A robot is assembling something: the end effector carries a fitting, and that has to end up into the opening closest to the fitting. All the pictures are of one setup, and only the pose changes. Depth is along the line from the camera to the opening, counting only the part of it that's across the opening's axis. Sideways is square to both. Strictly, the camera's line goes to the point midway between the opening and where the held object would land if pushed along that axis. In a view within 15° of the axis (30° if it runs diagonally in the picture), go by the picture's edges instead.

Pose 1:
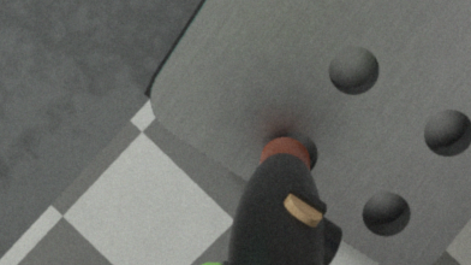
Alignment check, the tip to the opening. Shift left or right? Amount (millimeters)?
Right, 2.8 mm
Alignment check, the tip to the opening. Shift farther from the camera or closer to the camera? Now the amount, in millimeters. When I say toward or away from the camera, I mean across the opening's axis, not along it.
Closer, 0.1 mm
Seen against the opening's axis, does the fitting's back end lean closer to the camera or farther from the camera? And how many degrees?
Farther, 1°
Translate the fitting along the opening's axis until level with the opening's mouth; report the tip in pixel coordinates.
[285, 155]

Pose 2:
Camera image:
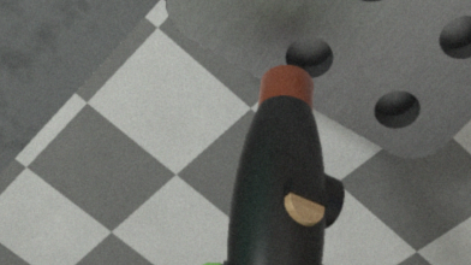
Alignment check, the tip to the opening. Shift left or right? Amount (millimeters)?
Right, 7.5 mm
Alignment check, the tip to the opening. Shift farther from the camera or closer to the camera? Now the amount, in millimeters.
Farther, 3.5 mm
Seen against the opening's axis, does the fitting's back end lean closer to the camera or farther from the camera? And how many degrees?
Farther, 15°
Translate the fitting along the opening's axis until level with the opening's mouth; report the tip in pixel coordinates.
[287, 49]

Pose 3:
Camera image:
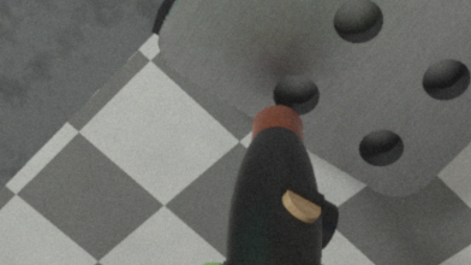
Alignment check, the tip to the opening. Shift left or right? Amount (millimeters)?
Right, 6.2 mm
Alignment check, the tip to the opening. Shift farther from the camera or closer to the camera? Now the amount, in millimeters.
Closer, 0.6 mm
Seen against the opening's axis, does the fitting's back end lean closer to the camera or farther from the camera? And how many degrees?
0°
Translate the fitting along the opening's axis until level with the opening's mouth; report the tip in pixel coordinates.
[278, 97]

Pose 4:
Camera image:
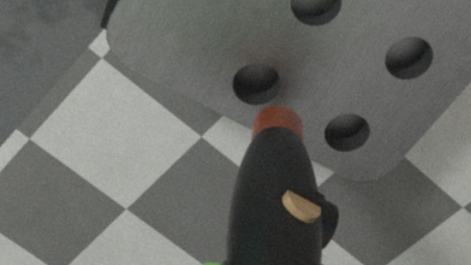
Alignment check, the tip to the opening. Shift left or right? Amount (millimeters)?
Left, 6.1 mm
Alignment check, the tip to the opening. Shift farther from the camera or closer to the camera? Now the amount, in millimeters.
Closer, 8.6 mm
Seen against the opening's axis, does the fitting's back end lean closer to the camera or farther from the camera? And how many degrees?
Closer, 1°
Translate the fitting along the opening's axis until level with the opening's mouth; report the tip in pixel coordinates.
[275, 104]

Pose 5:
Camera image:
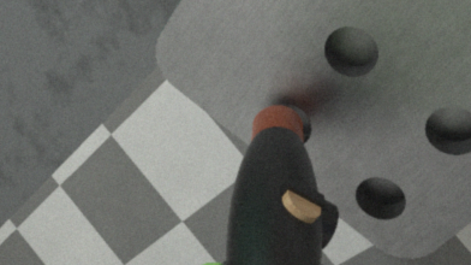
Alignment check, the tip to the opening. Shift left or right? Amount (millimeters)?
Right, 2.9 mm
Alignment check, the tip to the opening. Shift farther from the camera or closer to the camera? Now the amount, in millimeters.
Farther, 0.6 mm
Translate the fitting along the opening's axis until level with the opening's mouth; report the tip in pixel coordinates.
[280, 120]
